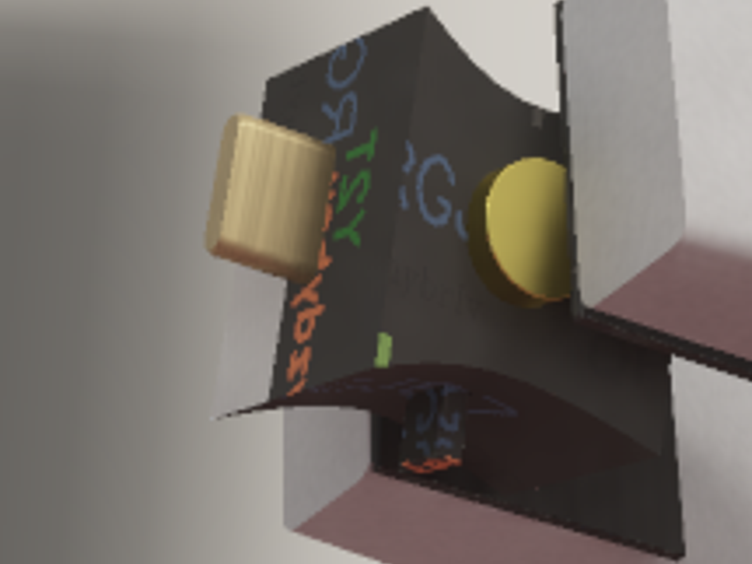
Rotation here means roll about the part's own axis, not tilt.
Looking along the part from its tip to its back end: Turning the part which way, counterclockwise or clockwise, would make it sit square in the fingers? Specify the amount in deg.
16.1° counterclockwise
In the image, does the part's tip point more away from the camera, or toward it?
Toward
